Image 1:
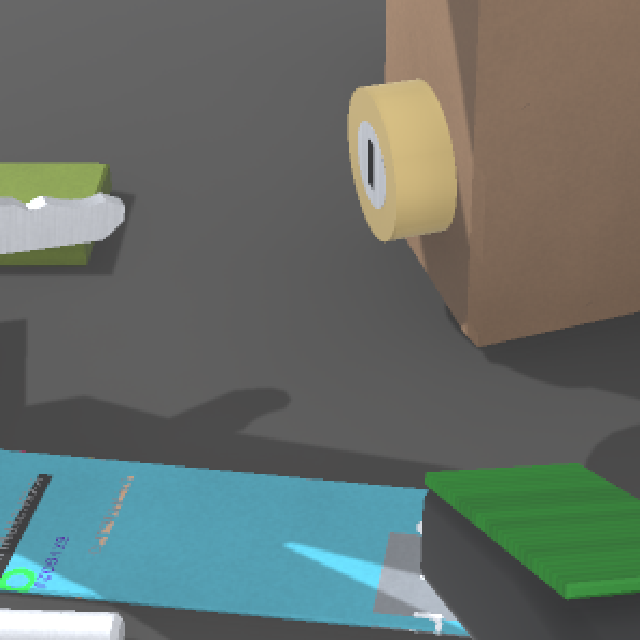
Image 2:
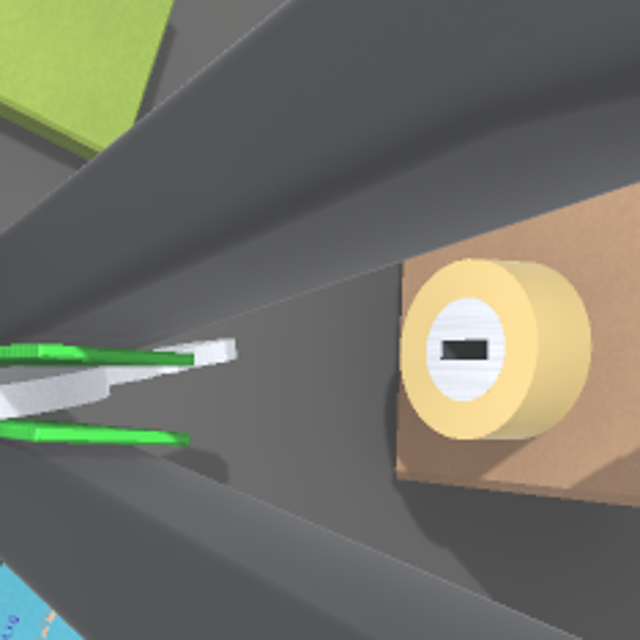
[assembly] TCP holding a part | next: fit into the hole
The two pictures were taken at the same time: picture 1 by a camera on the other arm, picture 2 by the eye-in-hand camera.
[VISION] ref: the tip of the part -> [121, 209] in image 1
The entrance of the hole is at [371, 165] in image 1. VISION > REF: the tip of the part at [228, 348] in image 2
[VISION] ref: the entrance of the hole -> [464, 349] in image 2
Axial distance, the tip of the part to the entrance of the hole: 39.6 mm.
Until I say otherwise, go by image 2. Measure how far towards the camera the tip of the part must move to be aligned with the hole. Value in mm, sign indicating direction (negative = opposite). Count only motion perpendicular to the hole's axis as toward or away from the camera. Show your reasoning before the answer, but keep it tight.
Image 2: tip at [228, 348], hole at [464, 349]
Image 1: tip at [121, 209], hole at [371, 165]
Let g be the gap along the axis, d the offset away from image 2's camera, and s the offset downward in image 2
s ≈ 0.7 mm
In image 2 it looks 27.8 mm out along the axis: 0.7 g + 0.71 d = 27.8
In image 1 it looks 0.3 mm across the axis (down is positive): 0.83 d + 0.56 s = 0.3
Solving: g = 39.8 mm, d = -0.1 mm
=> -0.1
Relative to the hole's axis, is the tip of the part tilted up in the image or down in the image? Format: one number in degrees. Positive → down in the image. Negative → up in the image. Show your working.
Tip at [228, 348]
30 mm back along its center line: [36, 385]
If it were straight, that would be at [15, 343]
The difference has a component of 40.4 px down in the image
At about 8.7 px/mm, that's 40.4 / 8.7 = 4.6 mm
Its back end leans asin(4.6 / 30) = 9° that way, so its tip points up in the image
=> -9
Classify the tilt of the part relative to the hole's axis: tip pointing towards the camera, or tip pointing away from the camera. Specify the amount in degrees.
9° away
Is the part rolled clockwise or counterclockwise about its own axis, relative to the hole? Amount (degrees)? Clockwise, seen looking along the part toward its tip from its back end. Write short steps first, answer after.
Across its tip, its midline runs from [227, 339] to [229, 358]
Matched to the hole, that would run from [227, 339] to [229, 358]
So it's rolled about 0°
=> 0°
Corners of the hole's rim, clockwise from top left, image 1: [368, 137], [374, 145], [374, 192], [368, 183]
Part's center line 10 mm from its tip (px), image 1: [55, 218]
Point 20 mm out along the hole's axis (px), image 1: [248, 185]
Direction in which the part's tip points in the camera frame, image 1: [0.83, -0.11, 0.55]
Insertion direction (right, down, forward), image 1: [0.92, -0.16, 0.36]
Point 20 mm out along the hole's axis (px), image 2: [351, 346]
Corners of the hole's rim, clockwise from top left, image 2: [441, 340], [488, 339], [488, 359], [440, 359]
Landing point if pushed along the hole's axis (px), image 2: [464, 354]
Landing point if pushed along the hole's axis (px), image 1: [372, 166]
